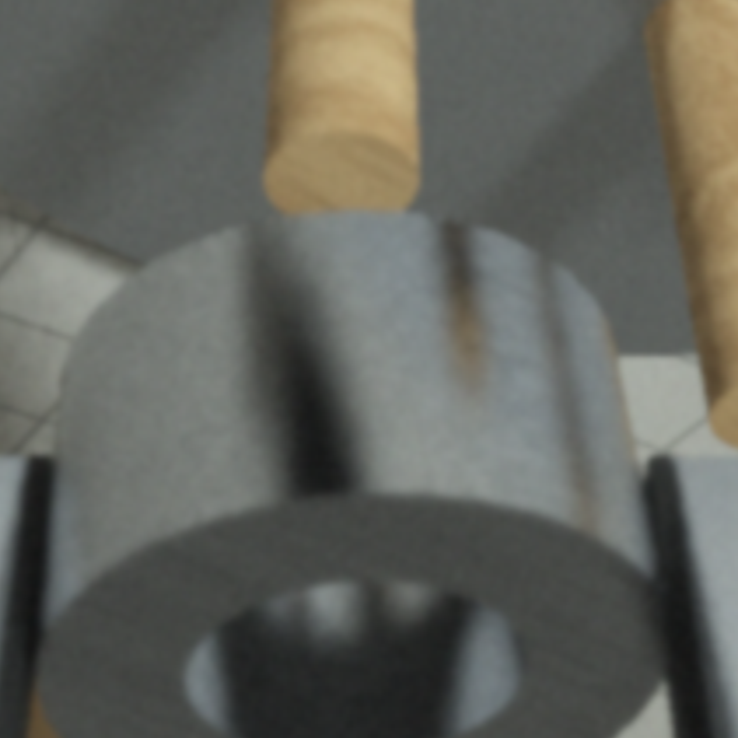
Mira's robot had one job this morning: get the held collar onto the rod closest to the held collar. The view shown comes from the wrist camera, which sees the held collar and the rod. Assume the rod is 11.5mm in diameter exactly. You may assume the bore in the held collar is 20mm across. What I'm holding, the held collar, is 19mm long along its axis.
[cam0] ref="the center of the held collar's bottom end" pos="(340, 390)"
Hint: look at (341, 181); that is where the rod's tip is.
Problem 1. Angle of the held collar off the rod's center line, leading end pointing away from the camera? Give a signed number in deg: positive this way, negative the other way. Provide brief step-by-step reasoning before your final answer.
If it were straight, the held collar would be seen about 58° from end-on
It's seen about 56° from end-on
Its rear end leans 58 - 56 = 2° toward the camera, so its leading end points away from the camera
Answer: 2
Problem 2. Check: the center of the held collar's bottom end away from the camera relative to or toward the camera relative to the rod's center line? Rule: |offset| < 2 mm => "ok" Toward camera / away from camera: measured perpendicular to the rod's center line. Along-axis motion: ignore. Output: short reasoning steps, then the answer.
Leading end at (340, 390), rod at (341, 181)
Gap along the axis ≈ 16.9 mm
Pushed straight on, it lands at (341, 185)
Its miss has a component of 4.3 px away from the camera
Scale that way ≈ 8.54 px/mm
Offset = 4.3 / 8.54 = 0.5 mm
Answer: ok
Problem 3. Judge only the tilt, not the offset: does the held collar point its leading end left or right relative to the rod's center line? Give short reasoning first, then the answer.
Leading end at (340, 390)
10 mm back along its center line: (348, 530)
If it were straight, that would be at (339, 534)
The difference has a component of 9.0 px right
At about 15.92 px/mm, that's 9.0 / 15.92 = 0.6 mm
Its rear end leans asin(0.6 / 10) = 3° that way, so its leading end points left
Answer: left
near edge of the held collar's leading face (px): (340, 207)
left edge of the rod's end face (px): (263, 180)
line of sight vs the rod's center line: 52°
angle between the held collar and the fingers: 4°
